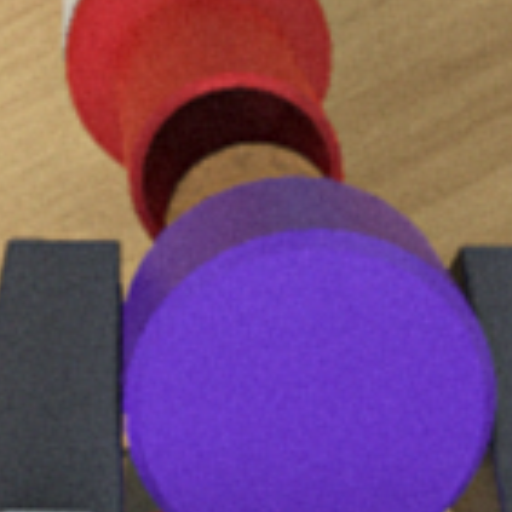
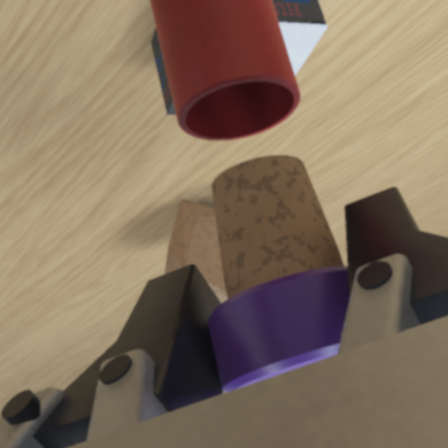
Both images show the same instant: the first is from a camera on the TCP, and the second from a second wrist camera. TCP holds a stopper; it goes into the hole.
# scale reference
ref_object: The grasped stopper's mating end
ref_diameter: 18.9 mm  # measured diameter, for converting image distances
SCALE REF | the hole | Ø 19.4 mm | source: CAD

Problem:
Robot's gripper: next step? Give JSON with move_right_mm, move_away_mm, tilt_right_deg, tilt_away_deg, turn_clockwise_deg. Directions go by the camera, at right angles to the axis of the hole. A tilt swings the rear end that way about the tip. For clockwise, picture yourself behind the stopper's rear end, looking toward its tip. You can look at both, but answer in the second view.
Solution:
{"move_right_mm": 0.0, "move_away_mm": -0.1, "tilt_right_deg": 0, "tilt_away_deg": 0, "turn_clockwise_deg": 0}
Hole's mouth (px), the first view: (236, 178)
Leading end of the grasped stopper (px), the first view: (253, 227)
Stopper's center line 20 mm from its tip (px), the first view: (285, 327)
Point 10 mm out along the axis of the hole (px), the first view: (249, 216)
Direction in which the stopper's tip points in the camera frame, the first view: [-0.02, -0.18, 0.98]
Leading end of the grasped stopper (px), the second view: (258, 177)
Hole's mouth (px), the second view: (240, 111)
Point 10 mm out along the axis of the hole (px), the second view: (254, 162)
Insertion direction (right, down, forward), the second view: [-0.29, -0.89, 0.35]
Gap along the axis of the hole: 12.8 mm
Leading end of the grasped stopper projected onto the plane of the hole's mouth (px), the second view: (241, 111)
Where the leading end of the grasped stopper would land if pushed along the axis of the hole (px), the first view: (236, 177)
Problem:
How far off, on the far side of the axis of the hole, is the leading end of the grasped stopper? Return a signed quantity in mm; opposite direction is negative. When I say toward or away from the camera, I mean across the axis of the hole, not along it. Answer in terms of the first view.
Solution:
-0.1
